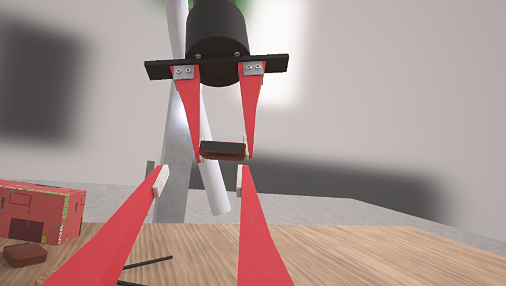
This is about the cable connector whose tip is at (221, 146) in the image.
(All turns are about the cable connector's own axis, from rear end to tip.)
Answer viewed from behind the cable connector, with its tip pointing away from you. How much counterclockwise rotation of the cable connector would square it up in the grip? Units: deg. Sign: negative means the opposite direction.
-9

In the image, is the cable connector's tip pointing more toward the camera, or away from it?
Toward
